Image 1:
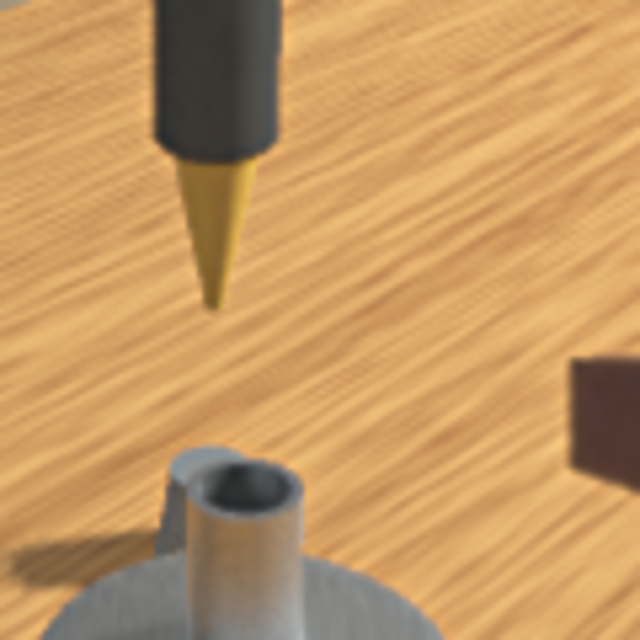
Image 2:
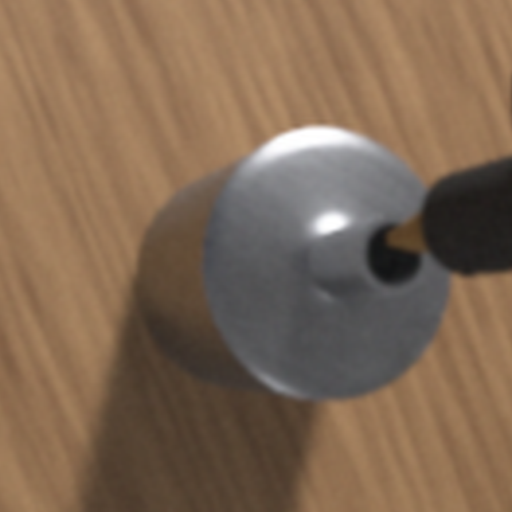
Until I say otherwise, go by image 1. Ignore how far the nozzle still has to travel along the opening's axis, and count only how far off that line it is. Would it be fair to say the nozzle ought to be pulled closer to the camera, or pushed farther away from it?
pulled
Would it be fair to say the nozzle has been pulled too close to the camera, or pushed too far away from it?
pushed
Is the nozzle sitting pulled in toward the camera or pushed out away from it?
Pushed out away from the camera, 9 mm.
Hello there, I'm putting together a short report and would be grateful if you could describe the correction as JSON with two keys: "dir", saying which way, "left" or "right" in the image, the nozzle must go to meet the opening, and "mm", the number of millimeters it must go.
{"dir": "right", "mm": 4}
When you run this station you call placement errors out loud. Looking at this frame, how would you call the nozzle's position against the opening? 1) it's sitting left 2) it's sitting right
1
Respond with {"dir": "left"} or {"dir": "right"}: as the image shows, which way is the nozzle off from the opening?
{"dir": "left"}
